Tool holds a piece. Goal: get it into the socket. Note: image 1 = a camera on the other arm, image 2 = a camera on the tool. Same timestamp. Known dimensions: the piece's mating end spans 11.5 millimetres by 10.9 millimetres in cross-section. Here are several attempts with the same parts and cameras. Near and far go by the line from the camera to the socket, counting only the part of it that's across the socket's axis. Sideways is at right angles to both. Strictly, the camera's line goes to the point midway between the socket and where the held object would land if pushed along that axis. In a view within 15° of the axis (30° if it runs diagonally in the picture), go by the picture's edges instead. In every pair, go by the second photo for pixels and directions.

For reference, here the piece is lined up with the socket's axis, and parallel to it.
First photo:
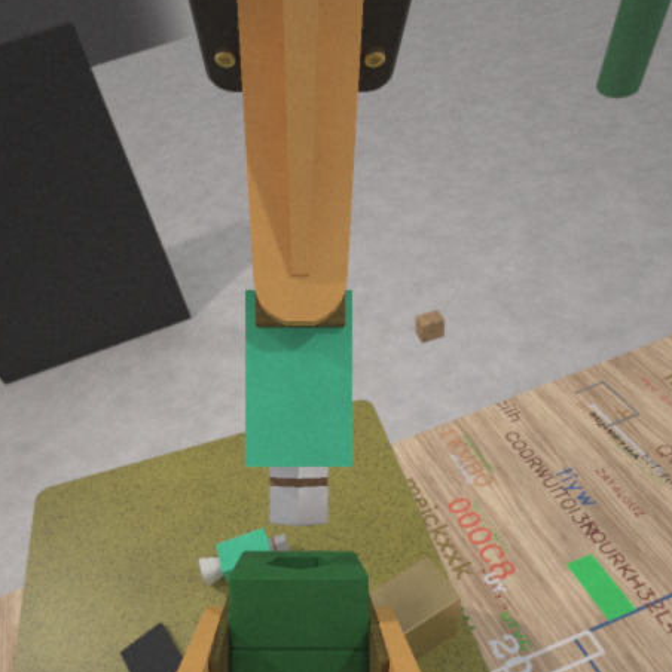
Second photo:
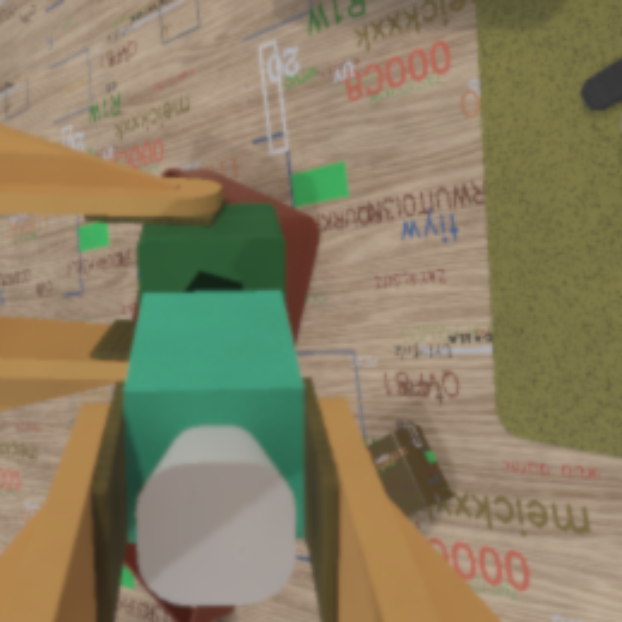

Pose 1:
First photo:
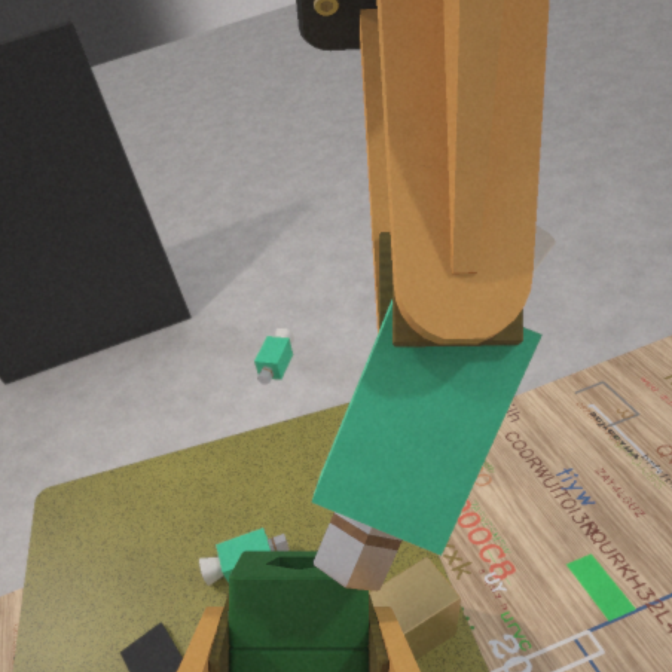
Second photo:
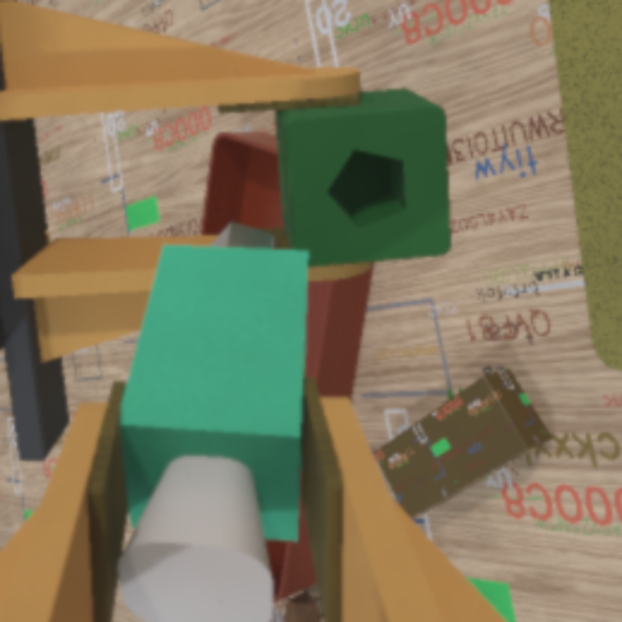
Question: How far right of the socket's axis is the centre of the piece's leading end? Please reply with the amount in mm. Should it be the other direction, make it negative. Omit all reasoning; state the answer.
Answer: -22.8

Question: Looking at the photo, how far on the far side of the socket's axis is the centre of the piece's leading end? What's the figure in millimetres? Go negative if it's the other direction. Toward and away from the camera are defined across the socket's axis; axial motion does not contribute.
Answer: +0.7

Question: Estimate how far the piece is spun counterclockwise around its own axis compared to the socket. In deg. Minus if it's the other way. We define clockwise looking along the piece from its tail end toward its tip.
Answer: -4
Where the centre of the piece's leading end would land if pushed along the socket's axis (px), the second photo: [242, 244]
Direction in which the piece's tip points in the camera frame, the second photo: [0.11, -0.53, 0.84]

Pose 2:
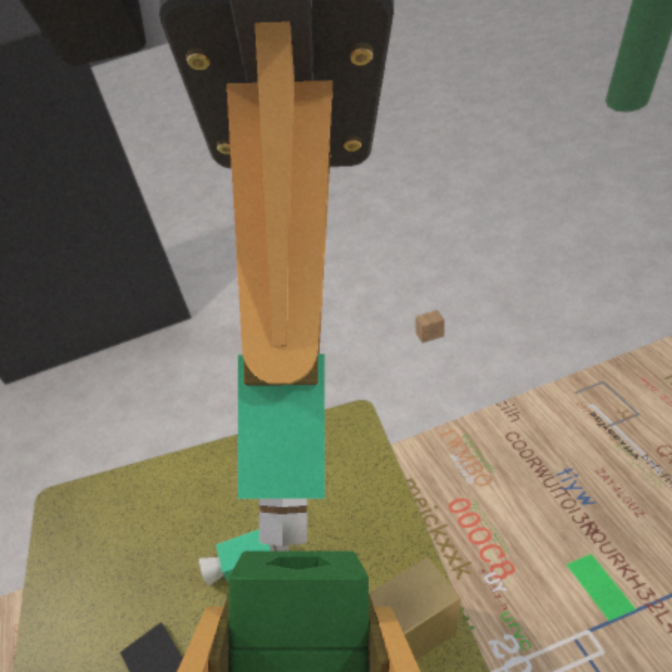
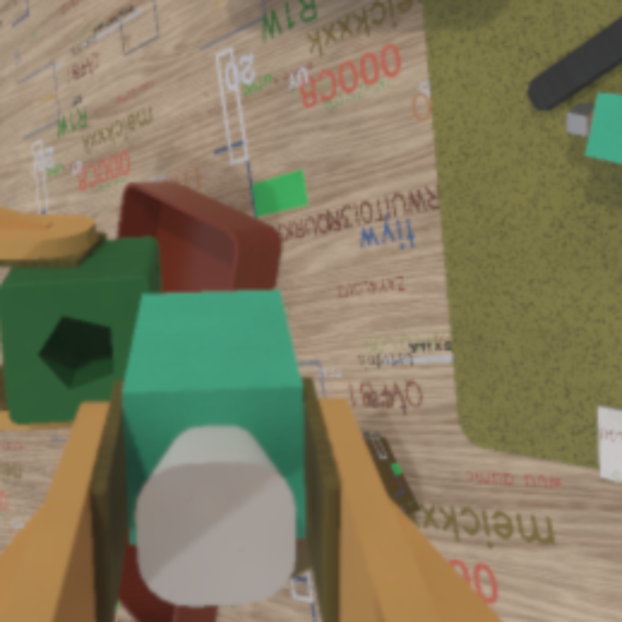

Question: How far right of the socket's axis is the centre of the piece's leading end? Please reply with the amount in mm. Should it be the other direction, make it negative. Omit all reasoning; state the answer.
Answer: +21.5

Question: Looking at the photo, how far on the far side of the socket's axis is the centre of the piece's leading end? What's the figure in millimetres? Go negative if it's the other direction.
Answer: -8.9

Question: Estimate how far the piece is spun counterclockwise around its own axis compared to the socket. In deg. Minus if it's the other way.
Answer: -2
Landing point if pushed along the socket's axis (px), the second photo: [212, 323]
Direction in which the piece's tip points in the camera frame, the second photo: [-0.02, -0.17, 0.98]
